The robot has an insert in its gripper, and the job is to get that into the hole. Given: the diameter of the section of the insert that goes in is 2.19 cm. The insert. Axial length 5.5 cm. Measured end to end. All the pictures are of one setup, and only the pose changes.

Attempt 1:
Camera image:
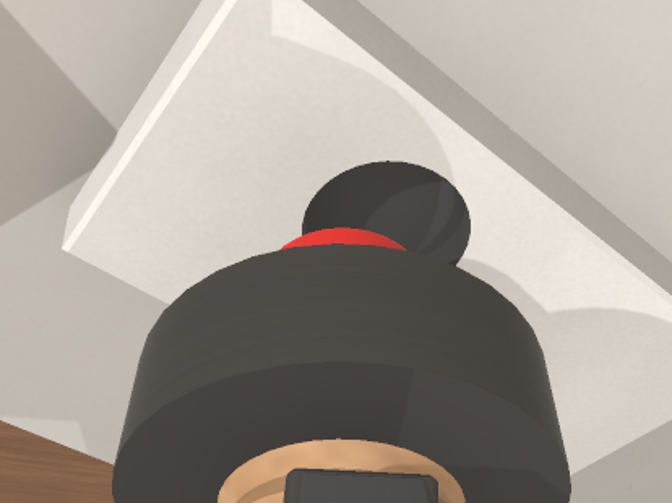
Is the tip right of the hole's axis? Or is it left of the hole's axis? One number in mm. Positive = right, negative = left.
-5.6
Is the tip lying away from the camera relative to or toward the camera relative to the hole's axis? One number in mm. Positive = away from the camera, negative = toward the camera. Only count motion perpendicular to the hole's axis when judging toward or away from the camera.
-0.8
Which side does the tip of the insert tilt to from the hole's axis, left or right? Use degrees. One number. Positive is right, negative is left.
0.1
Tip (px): (342, 295)

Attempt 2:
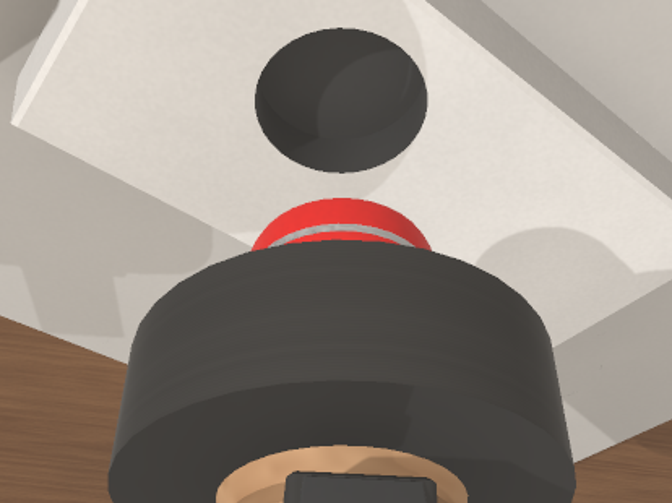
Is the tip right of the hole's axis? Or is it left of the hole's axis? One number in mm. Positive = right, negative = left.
0.0
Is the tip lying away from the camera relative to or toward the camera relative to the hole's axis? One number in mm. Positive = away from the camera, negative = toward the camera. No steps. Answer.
0.0
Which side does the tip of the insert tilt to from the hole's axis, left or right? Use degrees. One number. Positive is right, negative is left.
0.0
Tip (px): (341, 262)

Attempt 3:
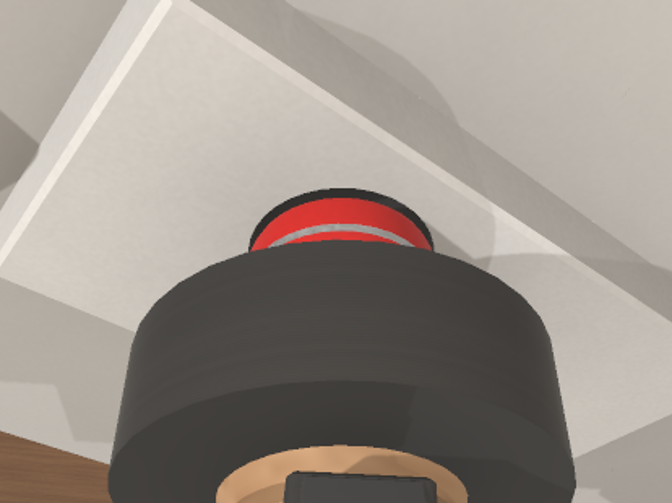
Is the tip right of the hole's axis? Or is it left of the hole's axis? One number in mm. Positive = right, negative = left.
0.0
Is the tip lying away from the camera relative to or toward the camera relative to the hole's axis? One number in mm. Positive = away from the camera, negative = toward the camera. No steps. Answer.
-0.1
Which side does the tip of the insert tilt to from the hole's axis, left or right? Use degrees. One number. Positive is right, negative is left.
0.0
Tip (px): (341, 262)

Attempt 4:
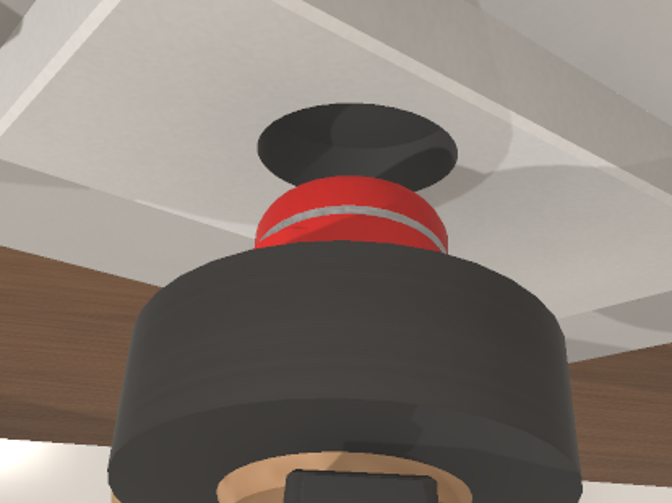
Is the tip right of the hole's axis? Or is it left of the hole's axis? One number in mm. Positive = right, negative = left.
-0.2
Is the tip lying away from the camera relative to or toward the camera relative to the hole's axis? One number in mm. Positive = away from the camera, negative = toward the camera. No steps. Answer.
3.6
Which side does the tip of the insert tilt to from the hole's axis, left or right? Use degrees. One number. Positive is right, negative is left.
-0.7
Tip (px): (351, 237)

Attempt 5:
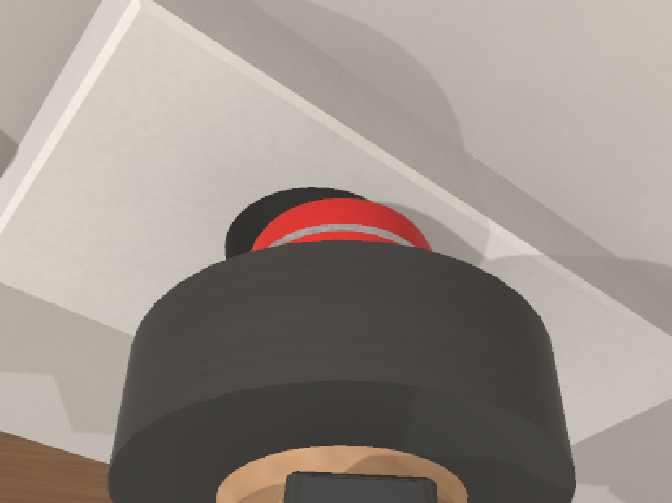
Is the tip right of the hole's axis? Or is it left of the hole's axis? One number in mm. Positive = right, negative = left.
3.1
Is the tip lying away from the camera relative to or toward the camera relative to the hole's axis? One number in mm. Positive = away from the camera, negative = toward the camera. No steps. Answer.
-1.7
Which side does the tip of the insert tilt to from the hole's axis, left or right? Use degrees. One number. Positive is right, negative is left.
0.0
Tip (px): (341, 262)

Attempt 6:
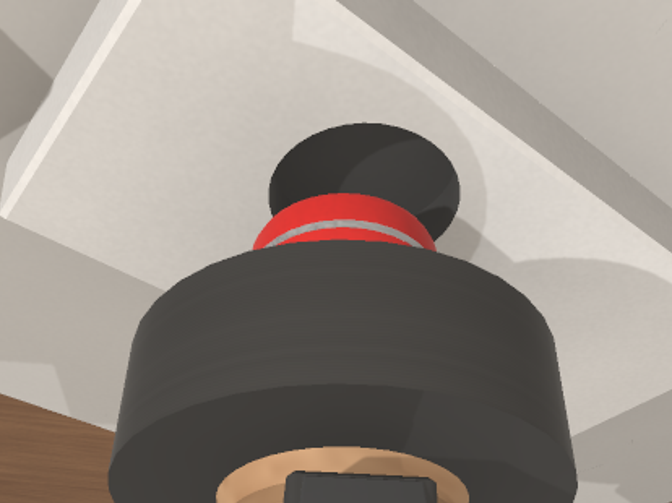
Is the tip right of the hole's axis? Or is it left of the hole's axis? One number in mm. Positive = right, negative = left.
-2.3
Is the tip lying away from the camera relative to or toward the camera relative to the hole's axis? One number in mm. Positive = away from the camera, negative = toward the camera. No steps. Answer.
4.0
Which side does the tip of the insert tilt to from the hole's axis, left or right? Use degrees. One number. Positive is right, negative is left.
0.2
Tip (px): (344, 257)

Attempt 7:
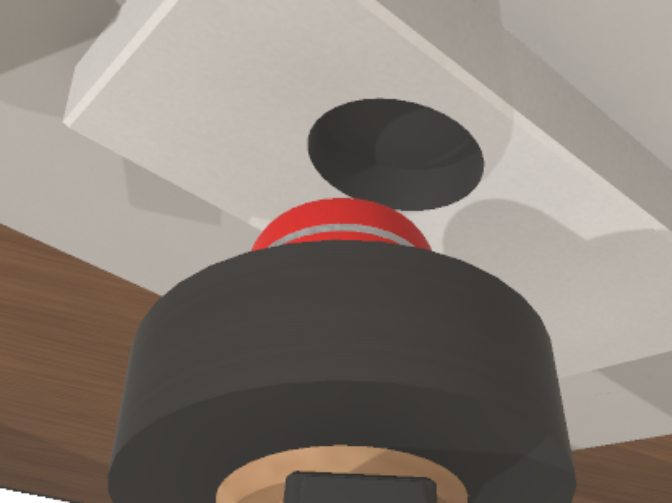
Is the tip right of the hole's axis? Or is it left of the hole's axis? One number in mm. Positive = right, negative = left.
-4.2
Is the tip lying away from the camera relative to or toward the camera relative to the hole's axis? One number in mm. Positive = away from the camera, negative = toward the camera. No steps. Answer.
-2.1
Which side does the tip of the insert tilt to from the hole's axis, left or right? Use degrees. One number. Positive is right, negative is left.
-8.6
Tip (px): (341, 262)

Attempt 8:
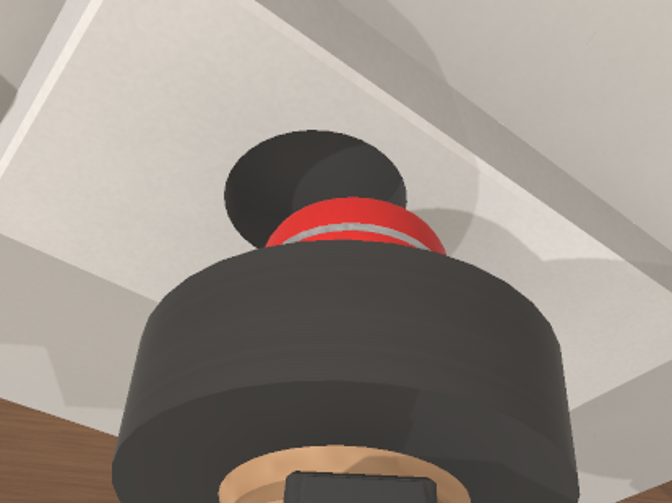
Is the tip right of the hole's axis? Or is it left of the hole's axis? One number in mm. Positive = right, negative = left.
4.8
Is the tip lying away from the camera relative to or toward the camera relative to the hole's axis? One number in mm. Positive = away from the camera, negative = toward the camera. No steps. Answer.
0.6
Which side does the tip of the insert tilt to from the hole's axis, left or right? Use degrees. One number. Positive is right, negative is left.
2.5
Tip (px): (355, 262)
